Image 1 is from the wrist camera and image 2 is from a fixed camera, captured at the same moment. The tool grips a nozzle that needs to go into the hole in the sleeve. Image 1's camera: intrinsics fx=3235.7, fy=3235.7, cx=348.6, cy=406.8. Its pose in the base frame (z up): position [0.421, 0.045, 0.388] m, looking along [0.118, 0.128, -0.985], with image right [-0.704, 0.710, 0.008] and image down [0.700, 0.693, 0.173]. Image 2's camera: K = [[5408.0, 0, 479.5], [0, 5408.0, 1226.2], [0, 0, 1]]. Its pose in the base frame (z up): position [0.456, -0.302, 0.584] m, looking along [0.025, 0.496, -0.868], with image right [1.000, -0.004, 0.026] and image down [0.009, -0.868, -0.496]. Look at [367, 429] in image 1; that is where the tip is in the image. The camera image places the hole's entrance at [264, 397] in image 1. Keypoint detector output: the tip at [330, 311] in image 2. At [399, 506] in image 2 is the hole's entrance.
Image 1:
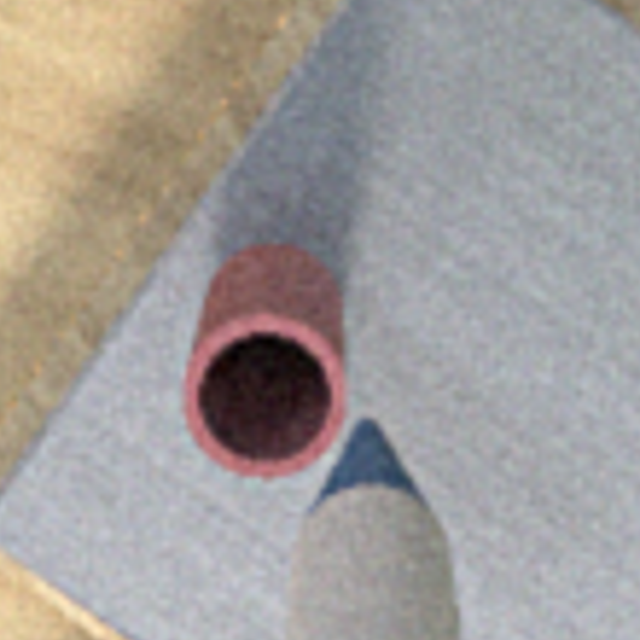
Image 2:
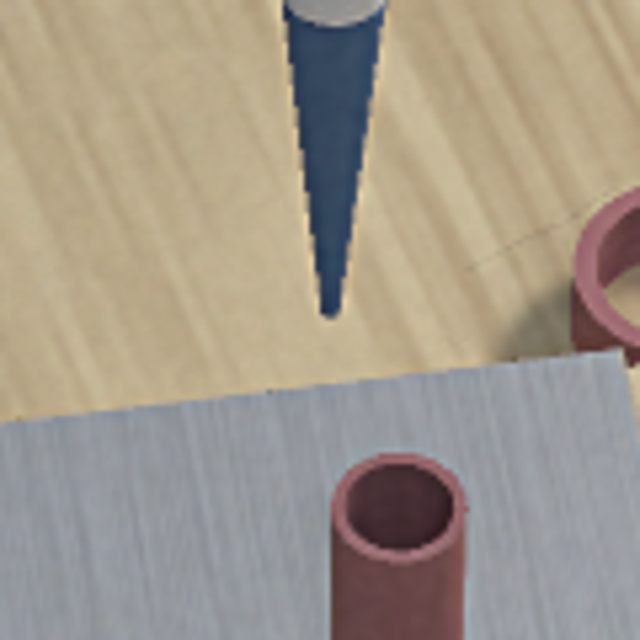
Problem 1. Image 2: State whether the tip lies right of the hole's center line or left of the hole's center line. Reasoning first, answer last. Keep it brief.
Tip at [330, 311], hole at [399, 506]
Gap along the axis ≈ 28.5 mm
Pushed straight in, it lands at [329, 470]
Its miss has a component of 70.2 px left
Scale that way ≈ 8.71 px/mm
Offset = 70.2 / 8.71 = 8.1 mm
Answer: left
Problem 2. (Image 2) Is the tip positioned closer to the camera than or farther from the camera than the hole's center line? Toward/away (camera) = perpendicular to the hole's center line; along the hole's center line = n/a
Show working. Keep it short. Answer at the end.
Tip at [330, 311], hole at [399, 506]
Gap along the axis ≈ 28.5 mm
Pushed straight in, it lands at [329, 470]
Its miss has a component of 35.6 px farther from the camera
Scale that way ≈ 6.97 px/mm
Offset = 35.6 / 6.97 = 5.1 mm
Answer: farther
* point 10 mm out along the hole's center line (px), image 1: [262, 416]
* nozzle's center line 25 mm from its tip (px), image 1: [368, 487]
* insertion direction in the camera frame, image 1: [-0.01, -0.17, 0.98]
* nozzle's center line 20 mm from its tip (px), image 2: [331, 192]
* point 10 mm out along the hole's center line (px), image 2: [400, 452]
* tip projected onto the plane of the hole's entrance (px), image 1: [363, 375]
